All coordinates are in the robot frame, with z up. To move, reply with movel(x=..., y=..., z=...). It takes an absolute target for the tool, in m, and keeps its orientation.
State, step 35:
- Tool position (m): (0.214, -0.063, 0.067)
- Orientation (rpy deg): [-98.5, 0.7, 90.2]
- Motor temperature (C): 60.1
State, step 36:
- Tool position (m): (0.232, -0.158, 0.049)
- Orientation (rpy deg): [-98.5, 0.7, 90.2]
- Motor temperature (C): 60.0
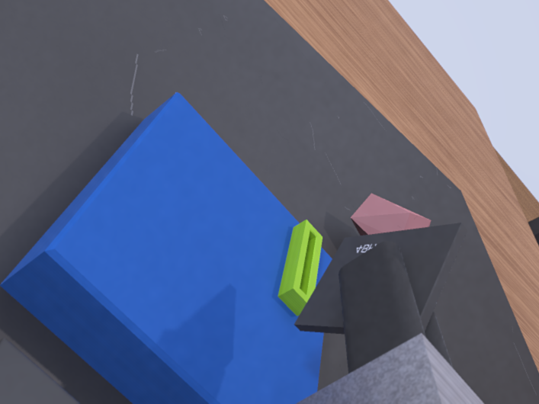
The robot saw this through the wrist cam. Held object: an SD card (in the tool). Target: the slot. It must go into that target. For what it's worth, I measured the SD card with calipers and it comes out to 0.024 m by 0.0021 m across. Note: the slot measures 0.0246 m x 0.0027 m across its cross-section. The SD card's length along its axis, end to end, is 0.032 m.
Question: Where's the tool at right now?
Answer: (0.232, -0.158, 0.049)

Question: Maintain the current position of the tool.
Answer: movel(x=0.232, y=-0.158, z=0.049)

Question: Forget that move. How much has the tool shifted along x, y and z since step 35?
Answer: (0.018, -0.095, -0.018)

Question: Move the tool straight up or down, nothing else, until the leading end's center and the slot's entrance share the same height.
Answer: movel(x=0.232, y=-0.158, z=0.035)
